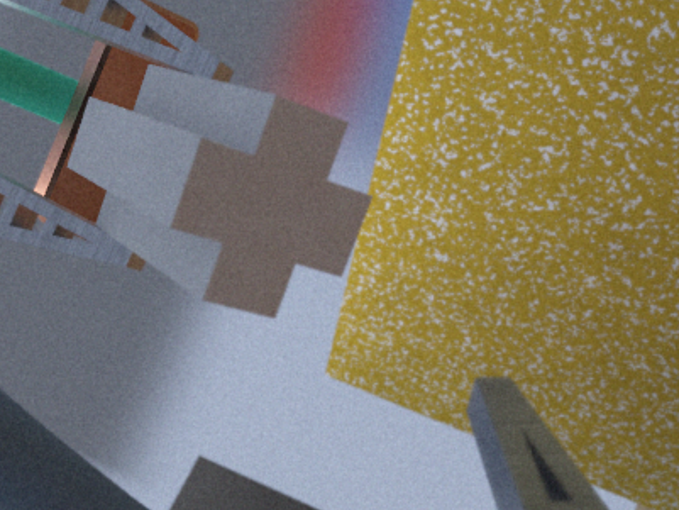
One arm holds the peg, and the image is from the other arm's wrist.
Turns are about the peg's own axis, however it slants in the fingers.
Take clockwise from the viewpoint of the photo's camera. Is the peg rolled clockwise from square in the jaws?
No
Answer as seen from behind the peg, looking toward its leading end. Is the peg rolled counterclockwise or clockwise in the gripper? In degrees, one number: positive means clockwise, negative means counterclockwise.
6
